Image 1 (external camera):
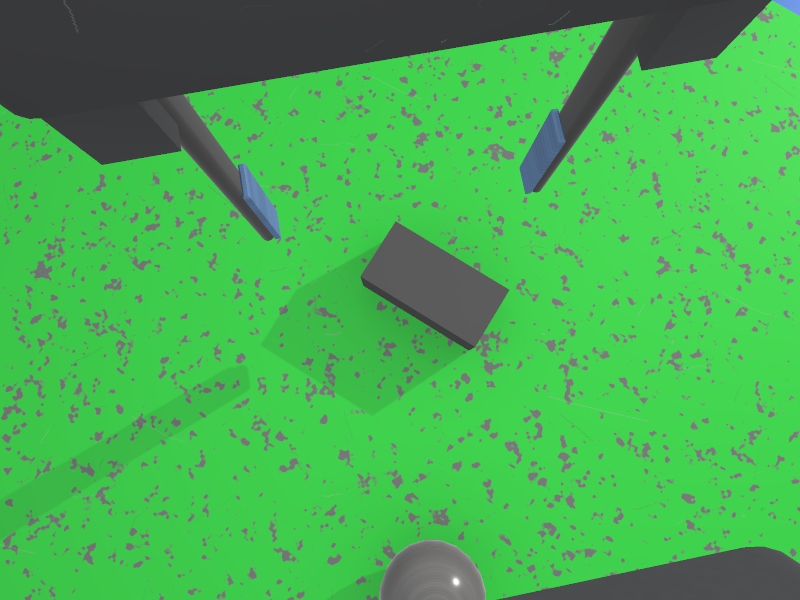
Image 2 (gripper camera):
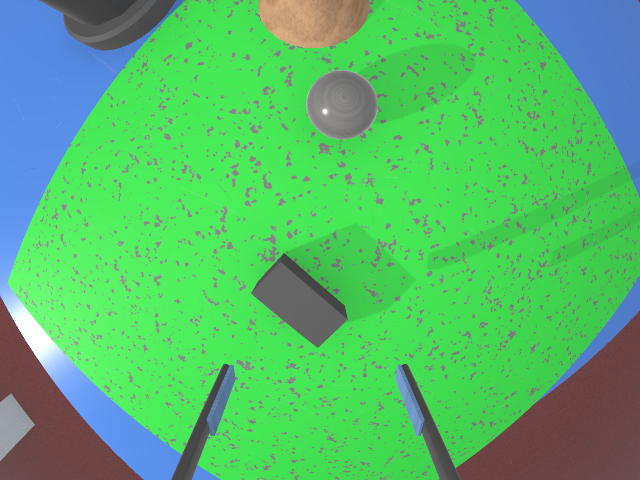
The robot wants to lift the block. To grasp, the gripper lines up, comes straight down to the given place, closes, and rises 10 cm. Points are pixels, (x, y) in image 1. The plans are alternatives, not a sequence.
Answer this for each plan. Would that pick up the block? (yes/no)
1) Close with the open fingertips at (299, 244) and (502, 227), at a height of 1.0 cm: no
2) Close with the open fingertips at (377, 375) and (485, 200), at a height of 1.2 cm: yes
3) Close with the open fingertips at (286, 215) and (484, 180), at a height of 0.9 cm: no
